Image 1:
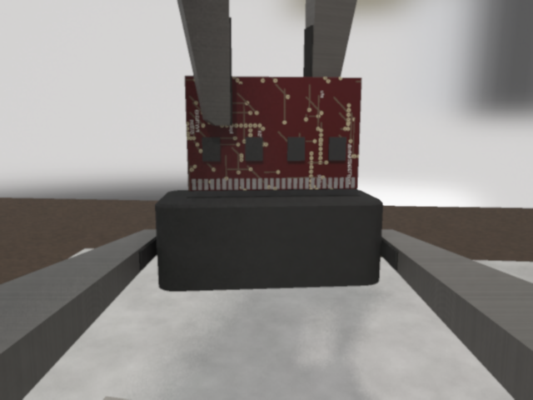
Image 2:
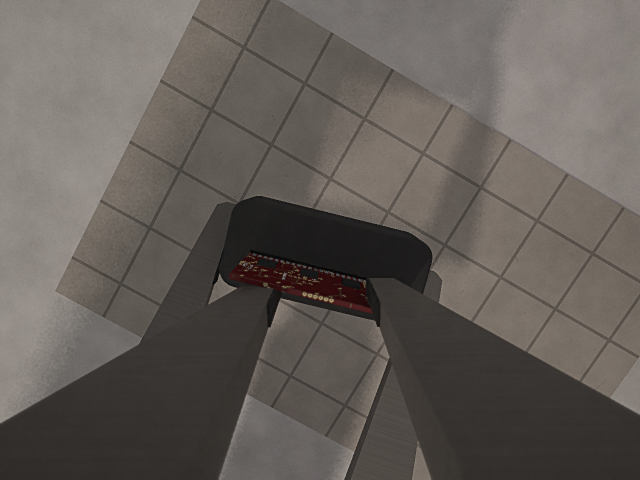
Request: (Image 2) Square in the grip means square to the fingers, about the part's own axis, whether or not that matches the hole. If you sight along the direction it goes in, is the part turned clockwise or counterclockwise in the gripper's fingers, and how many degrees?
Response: Clockwise, 14 degrees
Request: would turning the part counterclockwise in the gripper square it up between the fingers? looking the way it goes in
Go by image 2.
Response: yes
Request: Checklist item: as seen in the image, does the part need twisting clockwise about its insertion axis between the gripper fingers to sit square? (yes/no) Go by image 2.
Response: No
